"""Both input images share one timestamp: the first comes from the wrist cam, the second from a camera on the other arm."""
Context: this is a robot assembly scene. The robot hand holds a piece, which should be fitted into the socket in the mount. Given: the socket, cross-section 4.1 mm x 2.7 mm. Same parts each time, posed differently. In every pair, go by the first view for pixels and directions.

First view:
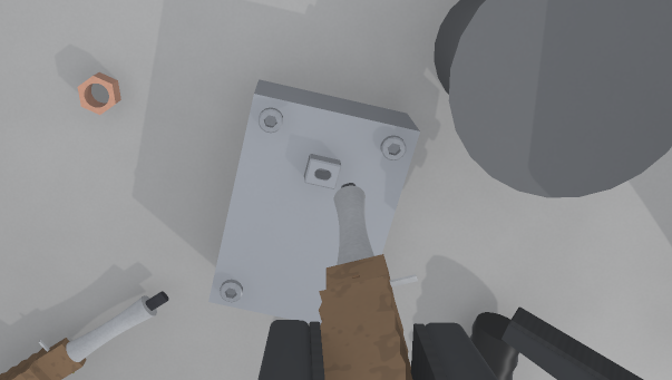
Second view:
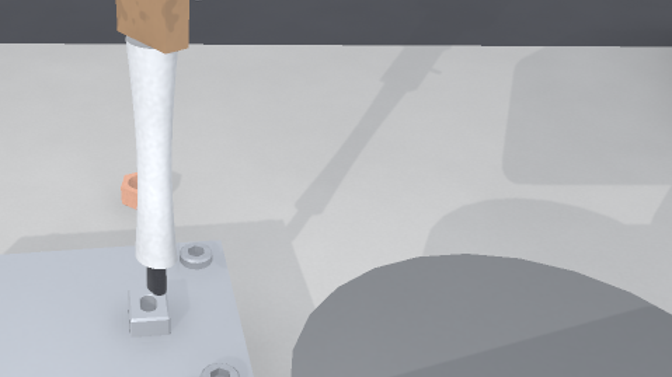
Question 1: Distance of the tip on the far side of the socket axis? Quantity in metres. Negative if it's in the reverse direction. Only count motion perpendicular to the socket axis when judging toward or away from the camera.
0.001

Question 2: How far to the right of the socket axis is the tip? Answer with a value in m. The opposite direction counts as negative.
0.006

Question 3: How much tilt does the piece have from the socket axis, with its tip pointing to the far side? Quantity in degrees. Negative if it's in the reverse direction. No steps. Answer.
2

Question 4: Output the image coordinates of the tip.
(348, 187)

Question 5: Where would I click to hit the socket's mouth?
(322, 174)

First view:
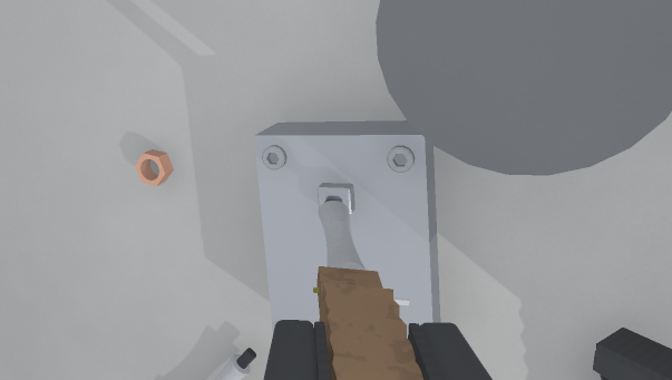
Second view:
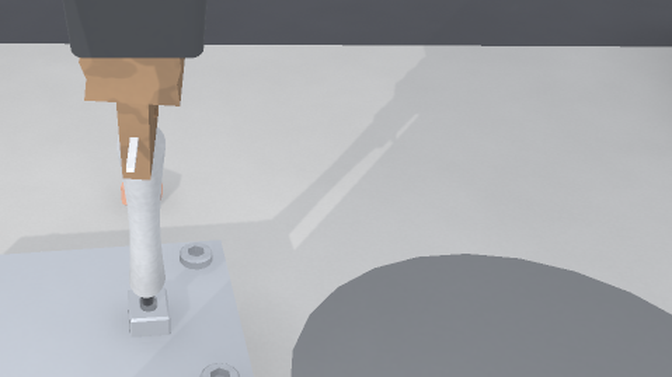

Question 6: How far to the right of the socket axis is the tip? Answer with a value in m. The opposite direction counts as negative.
0.000

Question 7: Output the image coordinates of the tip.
(331, 203)

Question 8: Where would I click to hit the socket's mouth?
(333, 201)

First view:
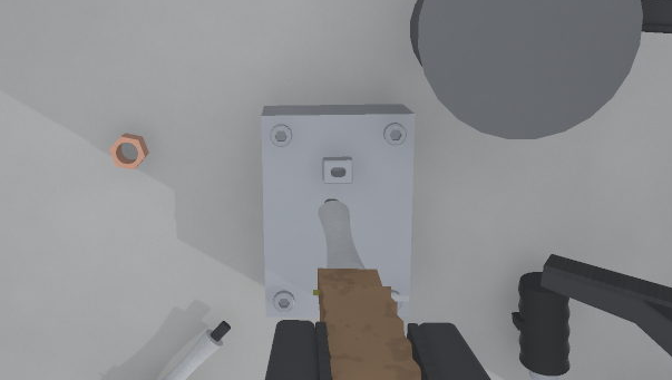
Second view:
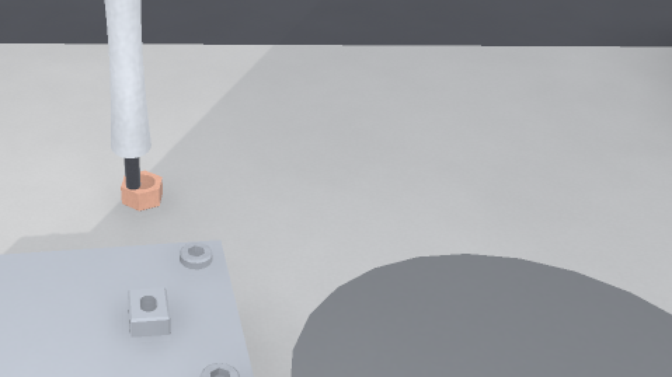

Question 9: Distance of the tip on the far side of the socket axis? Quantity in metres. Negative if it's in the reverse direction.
0.001

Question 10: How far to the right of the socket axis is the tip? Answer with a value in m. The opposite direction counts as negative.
-0.003

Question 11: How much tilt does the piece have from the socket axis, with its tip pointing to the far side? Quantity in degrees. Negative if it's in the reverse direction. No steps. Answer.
0

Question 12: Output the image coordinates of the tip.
(331, 203)

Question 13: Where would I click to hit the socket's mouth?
(338, 172)
